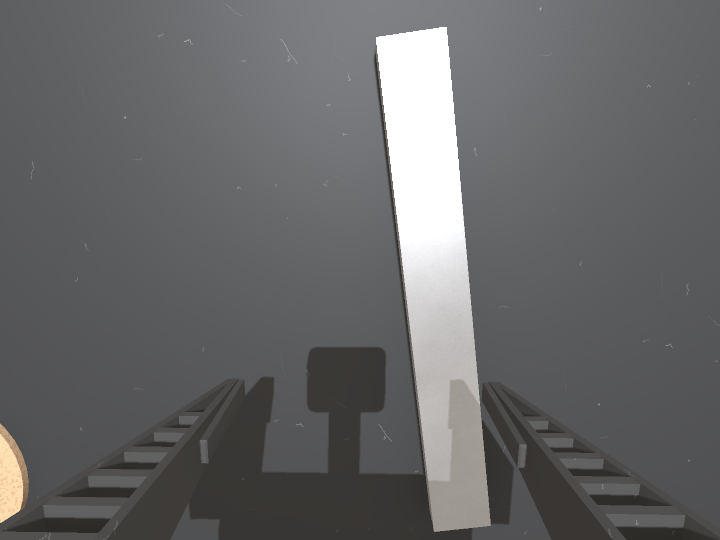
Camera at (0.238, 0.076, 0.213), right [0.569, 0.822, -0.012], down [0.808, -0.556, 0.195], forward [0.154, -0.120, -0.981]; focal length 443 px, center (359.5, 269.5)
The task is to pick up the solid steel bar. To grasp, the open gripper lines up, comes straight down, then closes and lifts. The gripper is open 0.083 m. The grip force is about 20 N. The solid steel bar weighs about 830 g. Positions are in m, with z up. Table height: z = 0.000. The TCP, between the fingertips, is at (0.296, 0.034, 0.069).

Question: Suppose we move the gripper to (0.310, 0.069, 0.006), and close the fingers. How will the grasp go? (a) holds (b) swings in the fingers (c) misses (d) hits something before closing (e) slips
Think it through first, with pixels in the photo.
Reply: Open fingertips: (352, 314) and (523, 315)
Their height above the table: 0.006 m
Way in: clear.
The fingers overlap it by 0.009 m from their tips.
Width at the pads: 0.030 m
Once gripped, the pads press on it about 10° from head-on.
Weight: about 830 g
Center of mass: (436, 303), 0.006 m horizontally from the middle of where it's gripped
The pads can hold that.
Answer: a
